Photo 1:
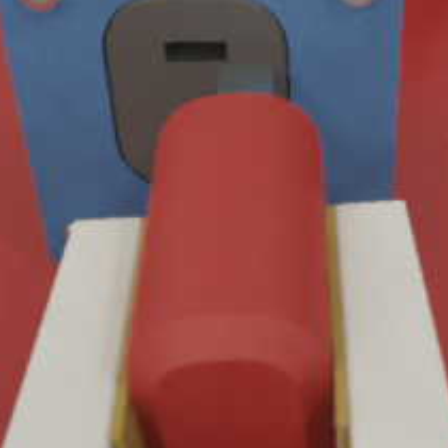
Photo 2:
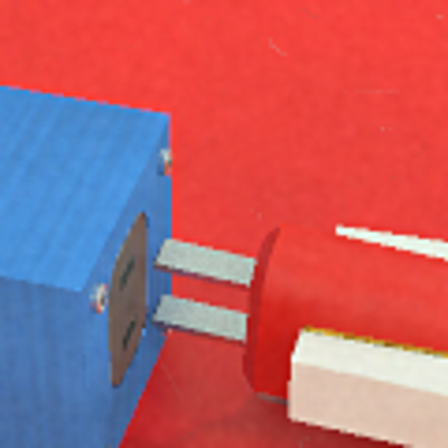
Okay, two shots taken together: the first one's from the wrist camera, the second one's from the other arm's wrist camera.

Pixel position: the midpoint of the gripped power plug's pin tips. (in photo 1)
(252, 111)
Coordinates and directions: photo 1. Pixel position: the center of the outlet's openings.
(200, 97)
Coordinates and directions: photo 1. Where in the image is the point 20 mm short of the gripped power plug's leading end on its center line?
(248, 218)
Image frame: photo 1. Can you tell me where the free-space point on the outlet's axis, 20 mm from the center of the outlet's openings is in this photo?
(189, 192)
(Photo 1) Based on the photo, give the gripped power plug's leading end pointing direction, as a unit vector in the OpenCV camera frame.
[-0.04, -0.68, 0.73]
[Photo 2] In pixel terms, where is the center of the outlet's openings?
(129, 301)
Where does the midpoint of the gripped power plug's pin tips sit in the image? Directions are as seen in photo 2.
(157, 281)
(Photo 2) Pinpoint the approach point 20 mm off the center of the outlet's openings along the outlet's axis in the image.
(247, 323)
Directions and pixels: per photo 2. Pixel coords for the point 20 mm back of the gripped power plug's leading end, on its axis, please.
(273, 309)
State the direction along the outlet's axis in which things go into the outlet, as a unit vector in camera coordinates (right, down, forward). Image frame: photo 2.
[-0.97, -0.20, 0.17]
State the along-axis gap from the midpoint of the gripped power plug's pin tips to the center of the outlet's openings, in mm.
3
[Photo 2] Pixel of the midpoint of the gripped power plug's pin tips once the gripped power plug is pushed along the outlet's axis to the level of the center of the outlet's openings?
(140, 278)
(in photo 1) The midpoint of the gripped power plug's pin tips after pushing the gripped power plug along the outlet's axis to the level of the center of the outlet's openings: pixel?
(253, 99)
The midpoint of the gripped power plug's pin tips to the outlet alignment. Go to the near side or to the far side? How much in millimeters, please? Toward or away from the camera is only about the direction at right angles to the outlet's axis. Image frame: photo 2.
5 mm to the near side
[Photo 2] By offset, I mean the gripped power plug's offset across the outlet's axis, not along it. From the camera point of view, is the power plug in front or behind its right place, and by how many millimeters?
Behind, 5 mm
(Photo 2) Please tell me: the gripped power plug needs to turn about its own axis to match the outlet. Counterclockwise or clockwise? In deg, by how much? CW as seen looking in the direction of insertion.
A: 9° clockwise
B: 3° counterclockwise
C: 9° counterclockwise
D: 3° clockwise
D
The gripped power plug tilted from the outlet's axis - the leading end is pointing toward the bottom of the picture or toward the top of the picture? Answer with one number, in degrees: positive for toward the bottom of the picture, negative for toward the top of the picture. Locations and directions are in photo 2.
-3
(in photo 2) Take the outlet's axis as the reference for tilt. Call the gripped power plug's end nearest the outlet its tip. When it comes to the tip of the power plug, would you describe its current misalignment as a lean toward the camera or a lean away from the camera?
Toward
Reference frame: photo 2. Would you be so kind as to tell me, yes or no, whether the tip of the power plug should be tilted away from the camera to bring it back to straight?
Yes
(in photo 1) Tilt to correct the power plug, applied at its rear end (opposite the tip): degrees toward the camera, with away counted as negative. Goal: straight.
3°
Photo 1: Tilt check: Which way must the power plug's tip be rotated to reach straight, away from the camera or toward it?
The tip must be rotated 3° away from the camera.
